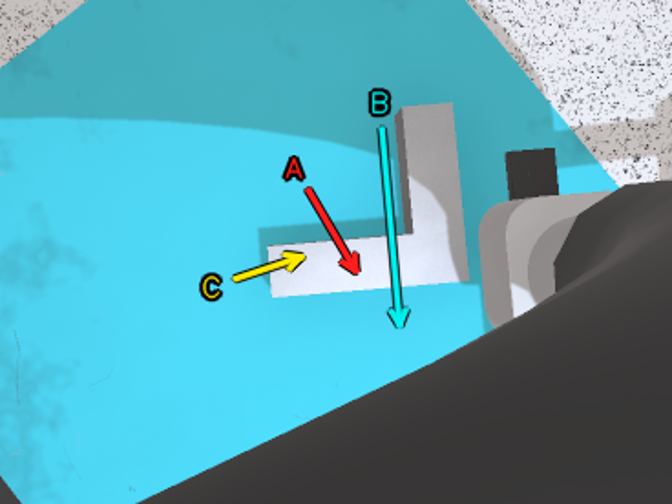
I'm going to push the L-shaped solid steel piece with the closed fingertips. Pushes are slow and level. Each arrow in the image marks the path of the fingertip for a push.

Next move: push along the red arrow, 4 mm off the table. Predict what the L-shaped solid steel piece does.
It slides, and turns counterclockwise by about 30° (seen from above).
